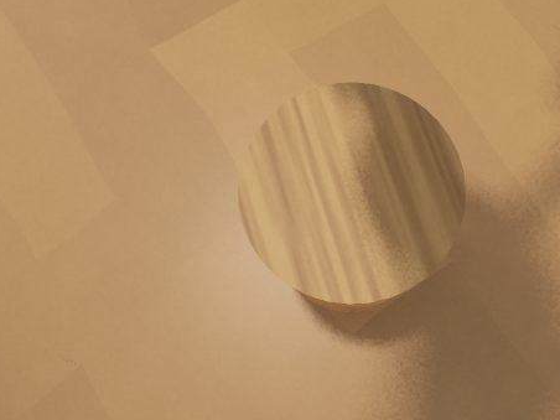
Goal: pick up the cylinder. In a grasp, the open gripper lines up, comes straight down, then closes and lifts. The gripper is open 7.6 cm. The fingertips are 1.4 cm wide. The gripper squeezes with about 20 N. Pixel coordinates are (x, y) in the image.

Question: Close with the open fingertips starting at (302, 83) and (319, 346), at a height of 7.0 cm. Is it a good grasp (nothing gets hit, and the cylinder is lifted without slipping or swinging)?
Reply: Yes.
